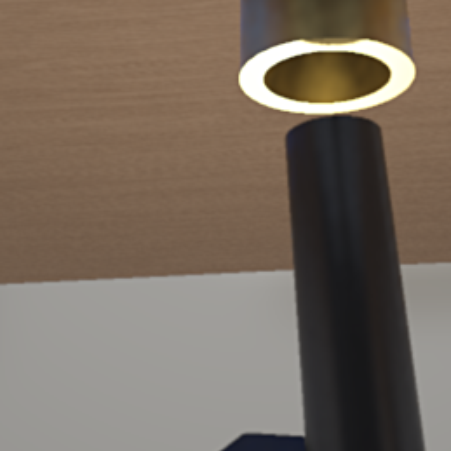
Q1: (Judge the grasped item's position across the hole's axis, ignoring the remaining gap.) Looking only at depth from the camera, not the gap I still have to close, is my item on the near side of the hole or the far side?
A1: It's on the near side.

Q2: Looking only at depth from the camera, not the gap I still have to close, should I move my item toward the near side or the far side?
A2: Toward the far side.

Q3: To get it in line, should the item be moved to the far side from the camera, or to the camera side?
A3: To the far side from the camera, 2.1 mm.

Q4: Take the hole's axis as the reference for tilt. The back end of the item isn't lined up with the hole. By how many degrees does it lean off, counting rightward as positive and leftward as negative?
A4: +2°

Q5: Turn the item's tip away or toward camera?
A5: toward

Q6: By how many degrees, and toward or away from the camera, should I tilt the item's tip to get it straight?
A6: 3 degrees, toward the camera.
